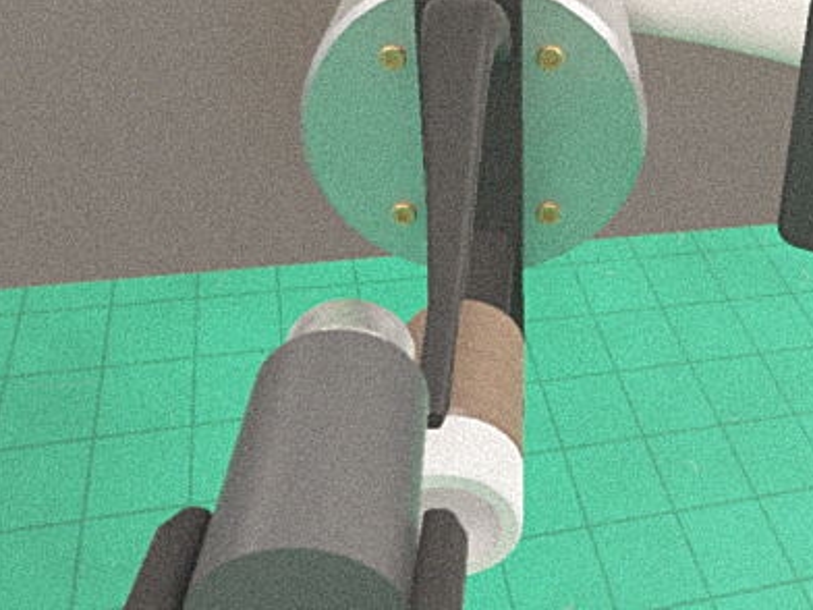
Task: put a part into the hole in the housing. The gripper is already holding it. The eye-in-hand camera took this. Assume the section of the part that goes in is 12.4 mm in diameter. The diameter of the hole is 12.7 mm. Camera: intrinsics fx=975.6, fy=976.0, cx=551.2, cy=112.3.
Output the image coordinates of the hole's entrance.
(444, 527)
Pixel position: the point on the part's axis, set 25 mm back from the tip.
(309, 565)
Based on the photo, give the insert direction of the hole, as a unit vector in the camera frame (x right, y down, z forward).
[-0.01, -0.46, 0.89]
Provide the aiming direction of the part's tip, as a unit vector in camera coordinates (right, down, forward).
[-0.06, -0.44, 0.90]
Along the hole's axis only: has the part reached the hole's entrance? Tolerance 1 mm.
yes
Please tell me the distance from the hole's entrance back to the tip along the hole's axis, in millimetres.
0.5 mm
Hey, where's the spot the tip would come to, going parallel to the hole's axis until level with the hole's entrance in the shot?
(352, 344)
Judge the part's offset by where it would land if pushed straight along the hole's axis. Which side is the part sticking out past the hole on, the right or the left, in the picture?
left
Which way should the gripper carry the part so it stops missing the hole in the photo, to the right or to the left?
It should carry it to the right.
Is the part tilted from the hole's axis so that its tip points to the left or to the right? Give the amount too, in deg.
left, 2.3 degrees
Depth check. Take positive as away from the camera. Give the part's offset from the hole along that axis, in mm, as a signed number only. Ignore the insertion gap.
-24.2
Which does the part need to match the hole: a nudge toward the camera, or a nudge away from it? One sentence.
It needs a nudge away from the camera.
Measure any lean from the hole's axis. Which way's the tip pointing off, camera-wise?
Away from the camera.
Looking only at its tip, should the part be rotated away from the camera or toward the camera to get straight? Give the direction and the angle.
Toward the camera, 2.1°
